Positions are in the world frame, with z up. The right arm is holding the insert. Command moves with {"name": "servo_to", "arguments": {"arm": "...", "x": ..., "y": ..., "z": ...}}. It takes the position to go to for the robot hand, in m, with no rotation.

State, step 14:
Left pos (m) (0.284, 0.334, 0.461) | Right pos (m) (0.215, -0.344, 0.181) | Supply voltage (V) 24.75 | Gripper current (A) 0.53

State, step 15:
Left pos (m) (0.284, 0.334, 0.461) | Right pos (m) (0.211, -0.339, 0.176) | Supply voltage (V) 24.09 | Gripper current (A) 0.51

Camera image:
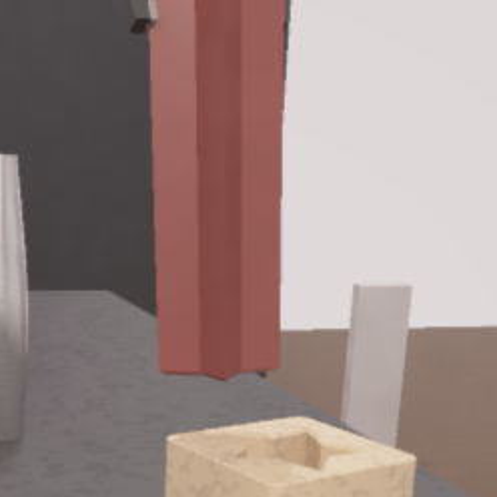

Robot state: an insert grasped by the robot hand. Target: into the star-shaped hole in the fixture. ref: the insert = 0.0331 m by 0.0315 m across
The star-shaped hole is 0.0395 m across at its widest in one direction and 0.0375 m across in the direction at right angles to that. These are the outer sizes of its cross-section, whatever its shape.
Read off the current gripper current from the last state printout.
0.51 A
